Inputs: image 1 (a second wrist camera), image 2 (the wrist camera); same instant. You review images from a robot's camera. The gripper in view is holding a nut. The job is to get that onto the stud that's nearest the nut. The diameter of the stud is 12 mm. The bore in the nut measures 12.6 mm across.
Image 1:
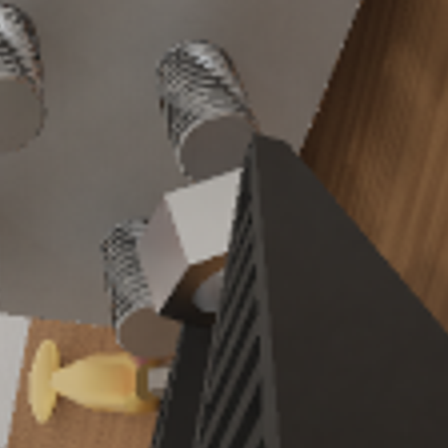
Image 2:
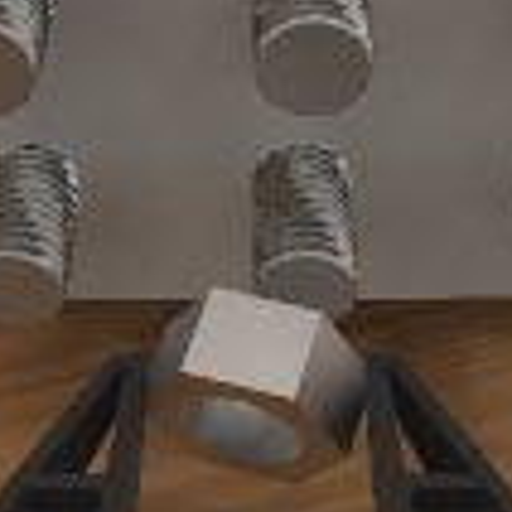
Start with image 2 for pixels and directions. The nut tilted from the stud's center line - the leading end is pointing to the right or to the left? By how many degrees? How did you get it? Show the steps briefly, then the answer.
Leading end at x=269, y=347
10 mm back along its center line: x=241, y=430
If it were straight, that would be at x=270, y=420
The difference has a component of 29.6 px to the left
At about 10.08 px/mm, that's 29.6 / 10.08 = 2.9 mm
Its tail end leans asin(2.9 / 10) = 17° that way, so its leading end points to the right
So: 17 degrees right
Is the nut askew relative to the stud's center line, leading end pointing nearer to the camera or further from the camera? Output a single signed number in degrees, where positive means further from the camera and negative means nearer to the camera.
-13
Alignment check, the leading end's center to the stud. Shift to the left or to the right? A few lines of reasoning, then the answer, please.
Leading end at x=269, y=347, stud at x=306, y=293
Gap along the axis ≈ 9.0 mm
Pushed straight on, it lands at x=269, y=287
Its miss has a component of 36.8 px to the left
Scale that way ≈ 9.19 px/mm
Offset = 36.8 / 9.19 = 4.0 mm
So: right
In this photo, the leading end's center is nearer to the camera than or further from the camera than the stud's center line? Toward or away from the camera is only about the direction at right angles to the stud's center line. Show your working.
Image 2: leading end at x=269, y=347, stud at x=306, y=293
Image 1: leading end at x=218, y=216, stud at x=220, y=151
Let g be the gap along the axis, d the offset away from image 2's camera, and s the offset to the right in image 2
s ≈ -4.0 mm
In image 2 it looks 5.5 mm out along the axis: 0.69 g + 0.72 d + 0.01 s = 5.5
In image 1 it looks -3.0 mm across the axis (right is positive): 0.85 d + 0.52 s = -3.0
Solving: g = 9.2 mm, d = -1.1 mm
So: nearer
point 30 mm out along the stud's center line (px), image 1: x=274, y=304
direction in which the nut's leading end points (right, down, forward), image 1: [-0.31, -0.78, 0.55]
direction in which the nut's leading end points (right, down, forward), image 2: [0.29, -0.79, 0.54]
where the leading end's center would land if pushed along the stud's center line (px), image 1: x=205, y=175
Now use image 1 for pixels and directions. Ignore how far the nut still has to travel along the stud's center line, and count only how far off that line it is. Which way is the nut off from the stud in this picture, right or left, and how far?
Left, 2.9 mm
